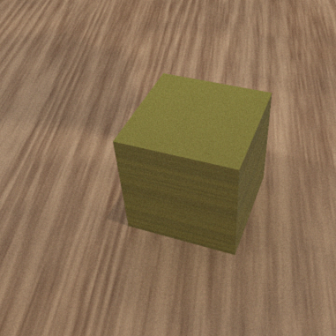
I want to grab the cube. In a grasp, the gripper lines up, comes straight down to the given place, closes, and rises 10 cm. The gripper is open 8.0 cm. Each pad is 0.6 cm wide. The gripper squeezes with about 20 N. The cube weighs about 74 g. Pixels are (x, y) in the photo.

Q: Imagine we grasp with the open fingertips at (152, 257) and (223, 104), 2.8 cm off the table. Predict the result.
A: It's held firmly, and lifts cleanly.
